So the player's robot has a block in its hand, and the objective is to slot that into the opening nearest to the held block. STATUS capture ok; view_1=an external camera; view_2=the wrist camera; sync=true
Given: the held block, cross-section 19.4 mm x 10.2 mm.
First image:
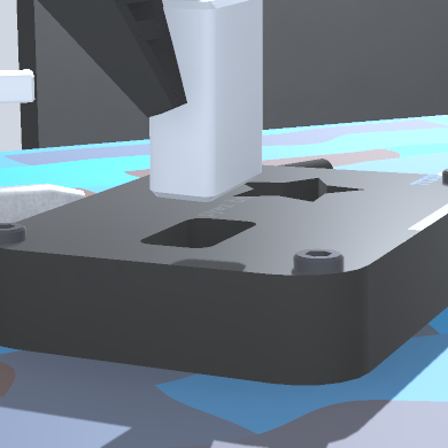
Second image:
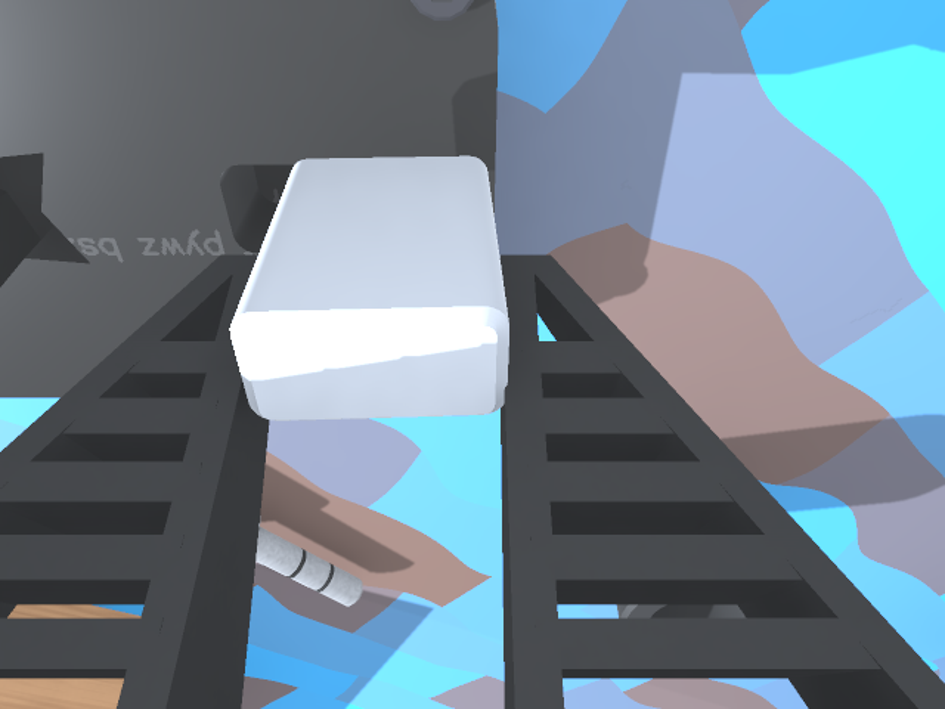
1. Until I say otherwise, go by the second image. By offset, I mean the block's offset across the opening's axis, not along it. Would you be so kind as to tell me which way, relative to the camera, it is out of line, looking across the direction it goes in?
Toward the camera

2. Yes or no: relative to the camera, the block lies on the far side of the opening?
No

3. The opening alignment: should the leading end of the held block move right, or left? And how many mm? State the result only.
left, 8 mm

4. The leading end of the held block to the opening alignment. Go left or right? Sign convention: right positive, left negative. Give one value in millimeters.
-8
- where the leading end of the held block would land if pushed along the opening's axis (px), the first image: (208, 249)
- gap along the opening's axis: 9 mm
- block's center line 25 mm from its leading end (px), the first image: (206, 14)
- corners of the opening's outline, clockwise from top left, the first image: (133, 242), (193, 217), (261, 222), (206, 249)
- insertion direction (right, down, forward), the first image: [0.03, 0.99, 0.12]
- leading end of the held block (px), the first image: (207, 186)

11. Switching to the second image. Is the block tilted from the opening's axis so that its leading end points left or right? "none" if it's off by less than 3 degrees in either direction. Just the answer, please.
none

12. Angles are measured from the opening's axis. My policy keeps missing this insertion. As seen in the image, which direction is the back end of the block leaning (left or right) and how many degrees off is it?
Right, 2 degrees
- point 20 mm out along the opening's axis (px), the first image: (196, 102)
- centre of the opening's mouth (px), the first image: (199, 232)
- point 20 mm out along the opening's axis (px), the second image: (279, 313)
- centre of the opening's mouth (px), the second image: (315, 211)

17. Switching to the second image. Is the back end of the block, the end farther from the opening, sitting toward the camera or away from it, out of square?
Toward the camera
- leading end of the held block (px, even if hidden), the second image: (392, 201)
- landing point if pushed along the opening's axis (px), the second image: (400, 161)
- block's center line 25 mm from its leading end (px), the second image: (376, 351)

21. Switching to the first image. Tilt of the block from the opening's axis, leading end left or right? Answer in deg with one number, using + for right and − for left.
-1
